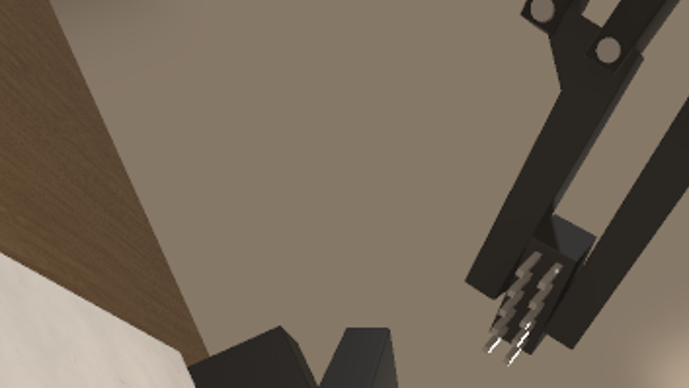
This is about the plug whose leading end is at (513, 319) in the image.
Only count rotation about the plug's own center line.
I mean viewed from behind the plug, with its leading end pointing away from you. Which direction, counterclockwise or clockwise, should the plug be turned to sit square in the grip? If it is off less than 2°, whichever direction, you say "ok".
Counterclockwise
